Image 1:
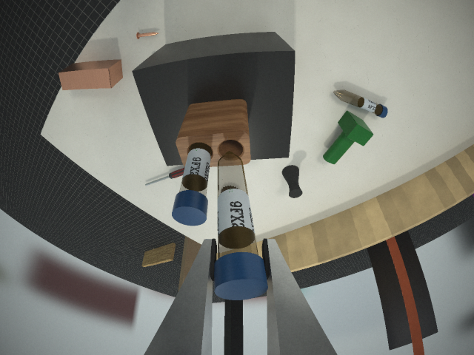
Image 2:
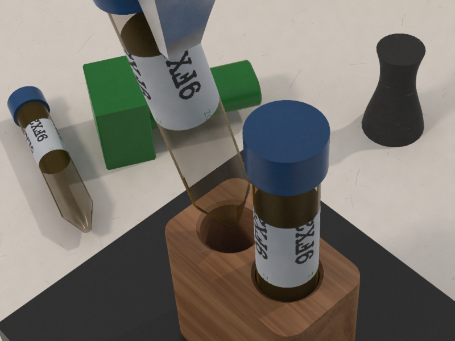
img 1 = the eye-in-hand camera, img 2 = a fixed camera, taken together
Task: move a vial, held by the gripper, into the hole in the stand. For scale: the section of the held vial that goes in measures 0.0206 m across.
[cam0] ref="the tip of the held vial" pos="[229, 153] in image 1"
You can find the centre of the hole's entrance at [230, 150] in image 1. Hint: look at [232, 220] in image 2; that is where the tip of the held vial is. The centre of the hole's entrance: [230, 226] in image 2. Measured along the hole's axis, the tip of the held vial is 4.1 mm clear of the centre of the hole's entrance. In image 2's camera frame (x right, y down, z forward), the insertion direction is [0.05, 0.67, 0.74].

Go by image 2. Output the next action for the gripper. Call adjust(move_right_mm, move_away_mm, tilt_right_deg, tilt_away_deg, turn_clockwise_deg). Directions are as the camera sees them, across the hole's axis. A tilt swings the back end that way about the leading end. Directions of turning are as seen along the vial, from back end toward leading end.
adjust(-0.8, 1.0, 11, 2, 0)
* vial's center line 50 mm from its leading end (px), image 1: [232, 190]
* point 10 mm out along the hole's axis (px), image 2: [229, 207]
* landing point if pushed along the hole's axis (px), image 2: [233, 228]
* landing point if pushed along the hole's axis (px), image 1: [229, 150]
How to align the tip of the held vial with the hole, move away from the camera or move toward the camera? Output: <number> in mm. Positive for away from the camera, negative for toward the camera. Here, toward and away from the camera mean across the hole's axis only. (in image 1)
-0.2
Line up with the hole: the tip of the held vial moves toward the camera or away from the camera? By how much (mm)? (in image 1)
toward, 0.2 mm
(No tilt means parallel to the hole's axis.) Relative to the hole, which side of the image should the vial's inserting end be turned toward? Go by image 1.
Right
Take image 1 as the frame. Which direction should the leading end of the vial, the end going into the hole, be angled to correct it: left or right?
right
